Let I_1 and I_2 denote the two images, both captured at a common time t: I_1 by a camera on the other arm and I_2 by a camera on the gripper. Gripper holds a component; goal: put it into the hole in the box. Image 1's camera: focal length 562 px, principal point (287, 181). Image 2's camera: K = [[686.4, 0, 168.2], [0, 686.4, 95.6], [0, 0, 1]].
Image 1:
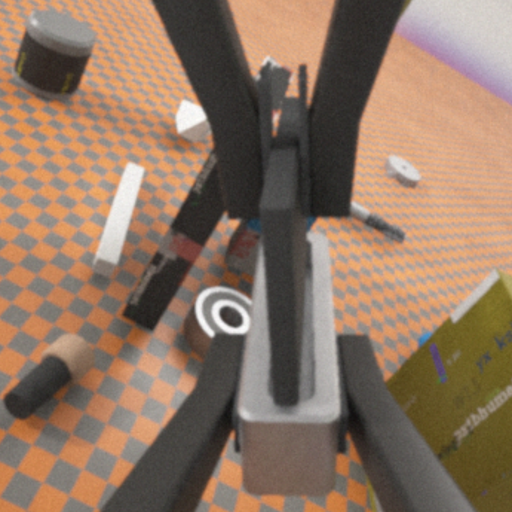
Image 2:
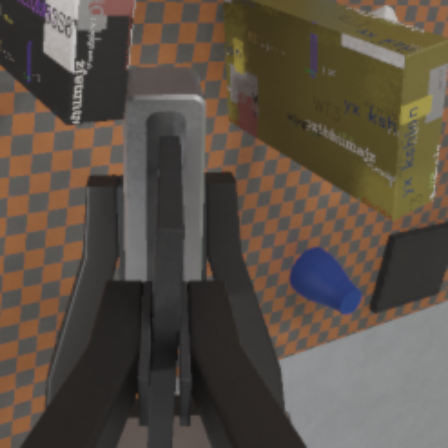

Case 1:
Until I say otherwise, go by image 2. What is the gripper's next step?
Swing the component's rear end 2° right, pivoting on its leading end. Turn it 2° counterclockwise, as seen from its rear end. Move the component 4.4 mm to the near side. Then push it straight in.

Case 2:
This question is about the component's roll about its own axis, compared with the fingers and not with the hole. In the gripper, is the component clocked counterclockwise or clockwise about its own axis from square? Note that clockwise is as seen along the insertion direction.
clockwise
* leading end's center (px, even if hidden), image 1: (293, 314)
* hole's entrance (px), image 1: (293, 304)
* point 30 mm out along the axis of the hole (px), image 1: (294, 216)
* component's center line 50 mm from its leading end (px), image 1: (286, 154)
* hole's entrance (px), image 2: (165, 219)
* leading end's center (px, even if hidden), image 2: (165, 232)
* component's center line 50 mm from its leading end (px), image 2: (164, 340)
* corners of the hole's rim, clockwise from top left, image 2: (145, 112), (186, 111), (183, 315), (146, 315)
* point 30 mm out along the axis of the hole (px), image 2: (169, 276)
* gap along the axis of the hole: 0.3 mm
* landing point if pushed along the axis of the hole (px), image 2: (165, 232)
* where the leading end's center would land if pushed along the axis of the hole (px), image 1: (293, 315)
